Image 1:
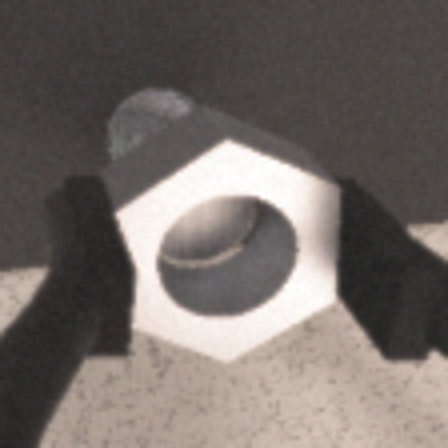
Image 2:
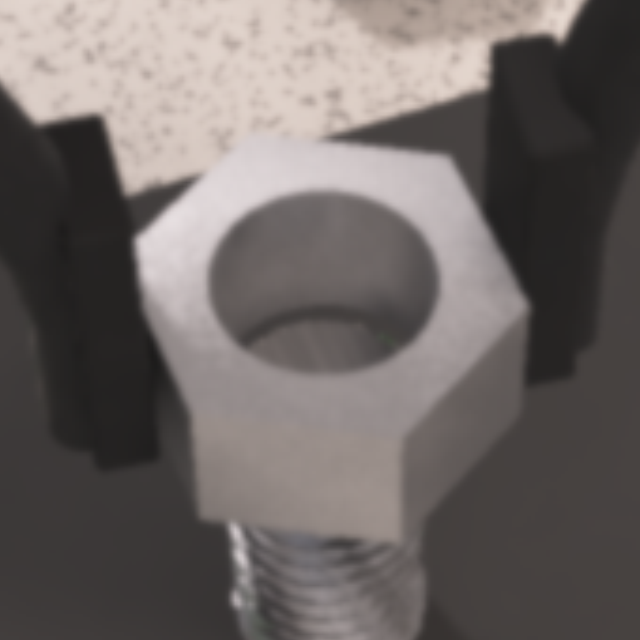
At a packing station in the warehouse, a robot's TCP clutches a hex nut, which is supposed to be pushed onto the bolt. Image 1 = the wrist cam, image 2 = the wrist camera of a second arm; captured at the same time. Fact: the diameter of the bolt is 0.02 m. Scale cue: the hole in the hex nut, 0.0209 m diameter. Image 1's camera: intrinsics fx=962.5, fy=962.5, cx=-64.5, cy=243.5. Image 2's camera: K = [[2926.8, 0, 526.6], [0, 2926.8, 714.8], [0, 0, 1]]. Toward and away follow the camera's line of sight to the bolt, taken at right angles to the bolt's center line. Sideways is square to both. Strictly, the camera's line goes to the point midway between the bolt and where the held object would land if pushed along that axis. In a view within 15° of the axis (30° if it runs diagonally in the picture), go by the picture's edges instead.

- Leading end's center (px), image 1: (200, 210)
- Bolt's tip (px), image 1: (198, 211)
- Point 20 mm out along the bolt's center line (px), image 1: (230, 267)
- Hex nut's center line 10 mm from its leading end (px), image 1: (215, 237)
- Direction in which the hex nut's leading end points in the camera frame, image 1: [0.01, -0.44, 0.90]
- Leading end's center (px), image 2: (325, 393)
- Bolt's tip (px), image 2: (324, 398)
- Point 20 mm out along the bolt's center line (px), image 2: (321, 263)
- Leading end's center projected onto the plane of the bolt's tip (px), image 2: (325, 395)
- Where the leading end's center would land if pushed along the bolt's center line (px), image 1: (199, 209)
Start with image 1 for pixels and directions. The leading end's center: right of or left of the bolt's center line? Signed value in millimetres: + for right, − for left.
0.3
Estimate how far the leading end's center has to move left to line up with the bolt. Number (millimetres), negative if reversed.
0.3
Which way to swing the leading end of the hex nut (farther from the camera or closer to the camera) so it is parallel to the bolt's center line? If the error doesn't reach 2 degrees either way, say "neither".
neither
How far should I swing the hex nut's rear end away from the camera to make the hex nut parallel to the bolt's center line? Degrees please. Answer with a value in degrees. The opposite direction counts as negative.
0
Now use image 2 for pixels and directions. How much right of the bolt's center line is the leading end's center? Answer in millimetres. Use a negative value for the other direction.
0.1
